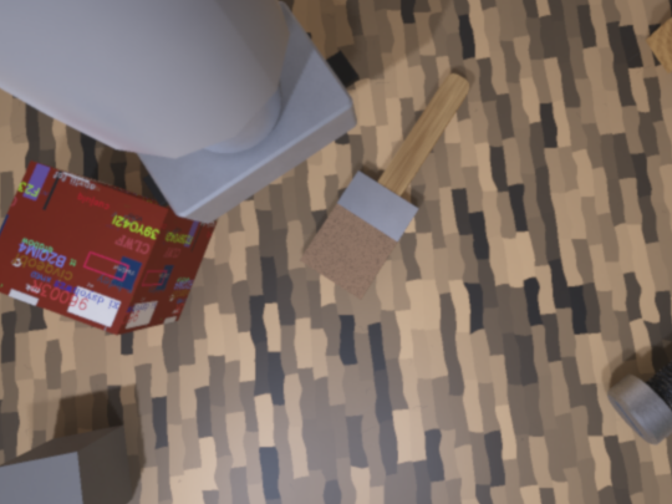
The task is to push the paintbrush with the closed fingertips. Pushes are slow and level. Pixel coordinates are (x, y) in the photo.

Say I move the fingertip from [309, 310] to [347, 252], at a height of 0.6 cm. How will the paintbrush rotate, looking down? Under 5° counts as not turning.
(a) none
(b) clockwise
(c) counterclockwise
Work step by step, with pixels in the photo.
In the photo, it goes mostly up.
The center of mass is at [384, 196].
The push's line passes through the center of mass.
Pushing up, through the center of mass, slides it with almost no turn.
Answer: a
